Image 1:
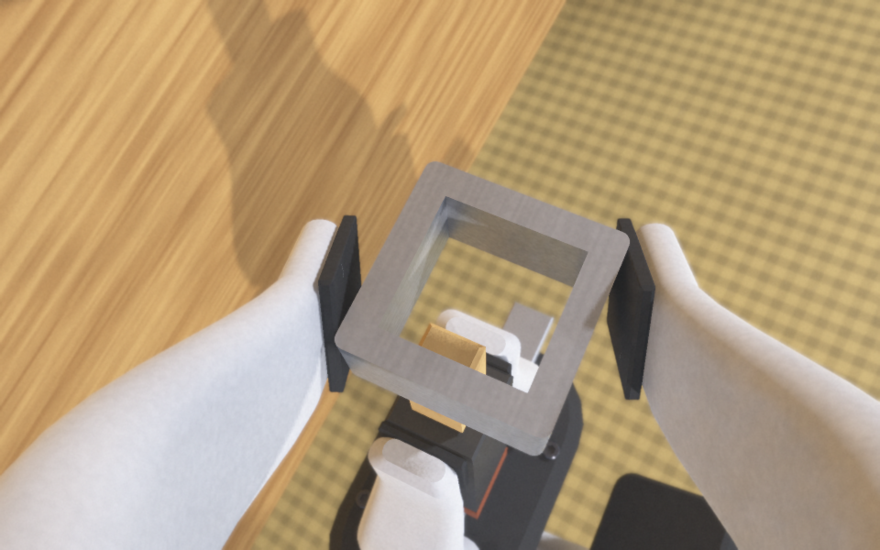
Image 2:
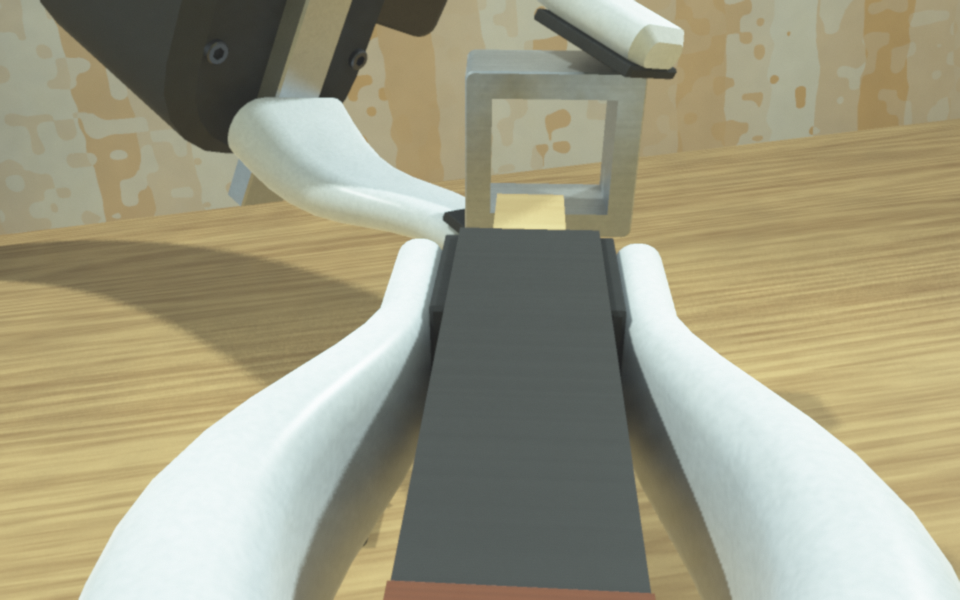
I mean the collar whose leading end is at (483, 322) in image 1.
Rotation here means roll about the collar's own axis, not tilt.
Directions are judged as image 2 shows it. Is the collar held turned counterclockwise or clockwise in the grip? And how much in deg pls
Counterclockwise, 23 deg
